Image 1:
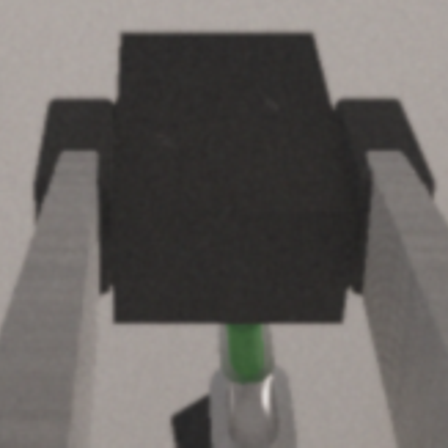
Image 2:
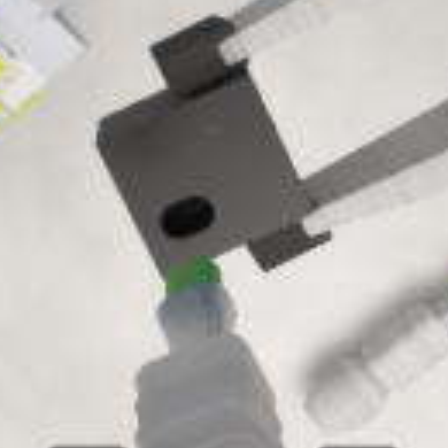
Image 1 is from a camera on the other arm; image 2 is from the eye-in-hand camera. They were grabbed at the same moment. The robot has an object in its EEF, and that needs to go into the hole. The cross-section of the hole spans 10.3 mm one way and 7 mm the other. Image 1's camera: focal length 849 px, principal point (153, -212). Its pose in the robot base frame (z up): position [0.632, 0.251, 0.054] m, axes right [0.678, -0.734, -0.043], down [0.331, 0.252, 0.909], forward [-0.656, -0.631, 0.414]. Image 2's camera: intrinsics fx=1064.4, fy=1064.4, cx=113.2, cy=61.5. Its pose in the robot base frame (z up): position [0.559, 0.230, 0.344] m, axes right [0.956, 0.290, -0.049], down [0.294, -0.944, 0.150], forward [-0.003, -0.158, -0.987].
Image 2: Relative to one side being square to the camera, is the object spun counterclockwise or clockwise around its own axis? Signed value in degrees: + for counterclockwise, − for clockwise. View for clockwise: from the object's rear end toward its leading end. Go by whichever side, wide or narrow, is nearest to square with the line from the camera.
+19.1
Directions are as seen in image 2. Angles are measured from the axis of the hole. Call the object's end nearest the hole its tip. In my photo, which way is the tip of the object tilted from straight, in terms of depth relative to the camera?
Toward the camera
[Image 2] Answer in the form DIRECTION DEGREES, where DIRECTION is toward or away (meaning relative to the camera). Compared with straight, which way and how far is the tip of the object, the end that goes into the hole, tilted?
toward 6.4
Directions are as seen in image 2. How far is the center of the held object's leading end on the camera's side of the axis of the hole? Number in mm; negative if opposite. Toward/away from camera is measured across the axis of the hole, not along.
+0.1
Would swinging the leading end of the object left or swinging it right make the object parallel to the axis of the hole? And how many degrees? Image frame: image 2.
0.1 deg left
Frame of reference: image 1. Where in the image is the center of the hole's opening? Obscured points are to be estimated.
(251, 180)
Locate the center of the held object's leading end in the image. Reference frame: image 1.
(241, 305)
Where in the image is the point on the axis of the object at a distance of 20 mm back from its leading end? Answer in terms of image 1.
(248, 377)
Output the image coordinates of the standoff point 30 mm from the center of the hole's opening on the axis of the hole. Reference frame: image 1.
(242, 314)
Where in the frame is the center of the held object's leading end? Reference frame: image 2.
(192, 277)
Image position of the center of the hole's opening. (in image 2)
(187, 217)
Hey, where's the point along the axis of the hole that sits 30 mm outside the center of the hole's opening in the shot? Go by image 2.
(194, 282)
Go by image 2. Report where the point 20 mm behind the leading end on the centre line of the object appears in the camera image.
(200, 348)
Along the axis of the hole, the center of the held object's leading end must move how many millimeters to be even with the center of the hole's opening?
28.1 mm
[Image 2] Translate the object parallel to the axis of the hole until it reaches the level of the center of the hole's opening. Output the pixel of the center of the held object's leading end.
(185, 217)
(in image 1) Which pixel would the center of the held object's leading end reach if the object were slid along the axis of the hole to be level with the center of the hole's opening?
(249, 179)
